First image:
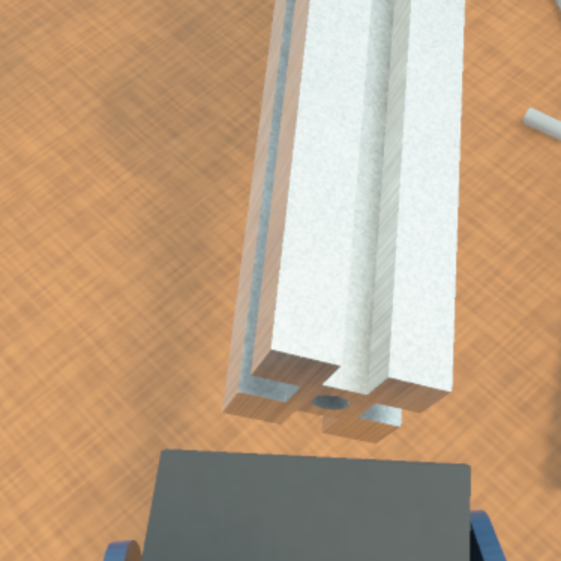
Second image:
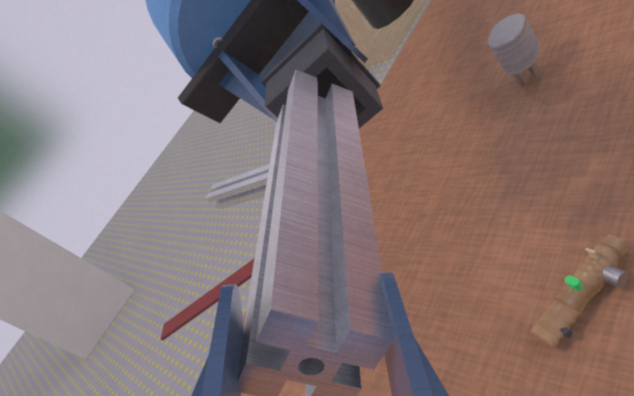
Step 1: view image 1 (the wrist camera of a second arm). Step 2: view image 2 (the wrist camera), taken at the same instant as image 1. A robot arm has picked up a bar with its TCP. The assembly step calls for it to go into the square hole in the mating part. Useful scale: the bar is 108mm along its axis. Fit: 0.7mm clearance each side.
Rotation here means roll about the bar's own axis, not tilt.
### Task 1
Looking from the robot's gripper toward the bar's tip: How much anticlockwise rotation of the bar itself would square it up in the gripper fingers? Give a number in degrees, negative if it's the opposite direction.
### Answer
+23

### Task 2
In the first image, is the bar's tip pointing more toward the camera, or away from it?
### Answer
Toward

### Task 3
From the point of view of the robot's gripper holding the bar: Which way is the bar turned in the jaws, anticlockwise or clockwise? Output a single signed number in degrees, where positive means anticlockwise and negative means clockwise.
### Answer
-23
